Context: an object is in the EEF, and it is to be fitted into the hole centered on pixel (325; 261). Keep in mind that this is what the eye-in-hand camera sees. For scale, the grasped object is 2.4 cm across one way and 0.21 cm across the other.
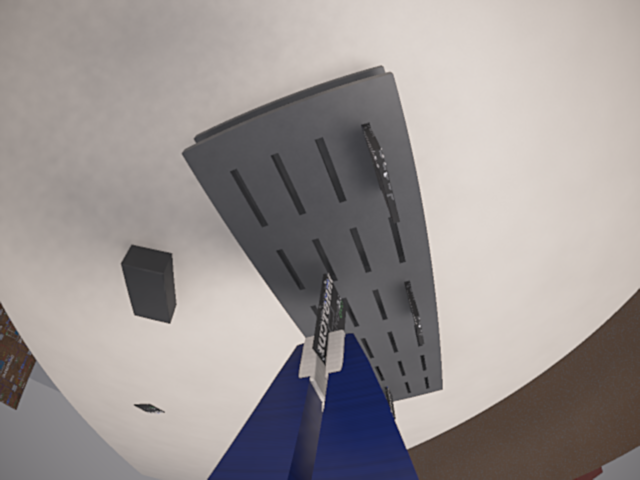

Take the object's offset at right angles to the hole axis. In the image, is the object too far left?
No
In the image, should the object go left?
Yes
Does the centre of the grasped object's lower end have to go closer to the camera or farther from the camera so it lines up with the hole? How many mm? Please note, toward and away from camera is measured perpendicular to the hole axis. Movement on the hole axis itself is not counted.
Closer, 11 mm
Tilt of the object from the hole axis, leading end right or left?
Right
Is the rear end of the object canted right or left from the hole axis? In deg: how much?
Left, 8.6°
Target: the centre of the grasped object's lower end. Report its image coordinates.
(335, 292)
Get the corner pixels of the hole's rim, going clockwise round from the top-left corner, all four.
(311, 240), (318, 238), (338, 280), (332, 282)
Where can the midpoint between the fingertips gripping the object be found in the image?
(328, 345)
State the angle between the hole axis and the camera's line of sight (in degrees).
43.8°
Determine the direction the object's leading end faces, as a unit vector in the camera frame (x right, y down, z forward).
[0.12, -0.68, 0.73]
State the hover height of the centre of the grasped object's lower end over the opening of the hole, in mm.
7 mm
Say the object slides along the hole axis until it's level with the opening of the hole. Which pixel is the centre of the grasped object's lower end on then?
(334, 279)
